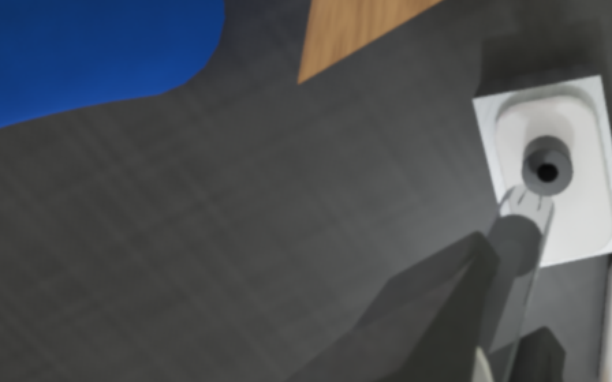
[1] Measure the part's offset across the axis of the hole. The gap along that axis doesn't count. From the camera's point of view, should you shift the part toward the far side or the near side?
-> The near side
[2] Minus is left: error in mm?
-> -3.4 mm
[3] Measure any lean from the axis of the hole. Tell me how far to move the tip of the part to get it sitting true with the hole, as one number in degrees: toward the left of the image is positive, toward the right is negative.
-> 7.9°
